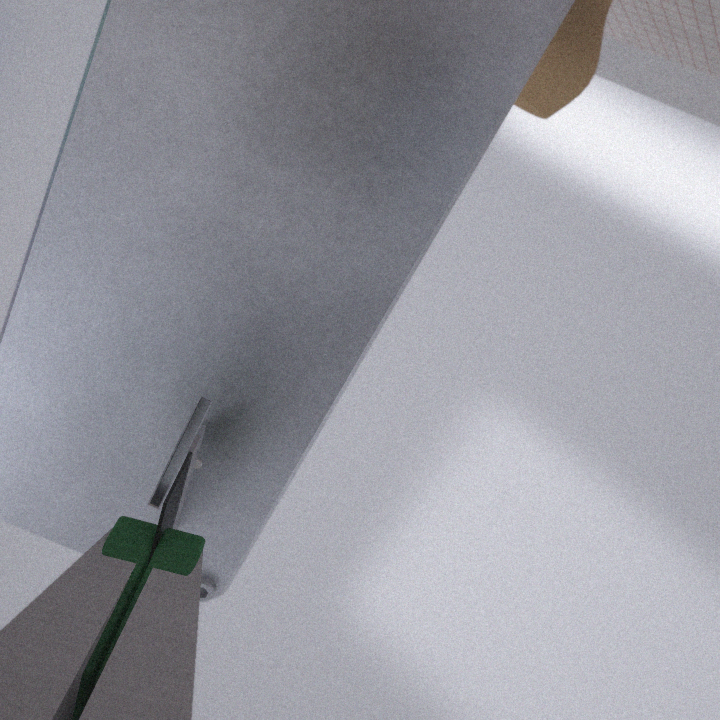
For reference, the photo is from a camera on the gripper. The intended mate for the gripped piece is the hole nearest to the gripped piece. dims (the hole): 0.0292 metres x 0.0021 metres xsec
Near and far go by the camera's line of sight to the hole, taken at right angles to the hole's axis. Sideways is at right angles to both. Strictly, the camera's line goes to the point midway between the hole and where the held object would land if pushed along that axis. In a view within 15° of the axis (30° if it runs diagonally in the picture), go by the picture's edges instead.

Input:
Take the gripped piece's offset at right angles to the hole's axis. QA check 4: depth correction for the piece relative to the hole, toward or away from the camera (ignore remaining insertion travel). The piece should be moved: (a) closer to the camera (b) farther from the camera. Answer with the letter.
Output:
a
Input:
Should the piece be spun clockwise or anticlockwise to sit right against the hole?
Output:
clockwise
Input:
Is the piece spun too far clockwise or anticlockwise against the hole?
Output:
anticlockwise
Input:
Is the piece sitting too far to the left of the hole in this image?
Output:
No
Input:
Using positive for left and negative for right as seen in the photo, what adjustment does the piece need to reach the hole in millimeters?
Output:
+4.3 mm
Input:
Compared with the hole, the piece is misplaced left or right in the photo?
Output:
Right
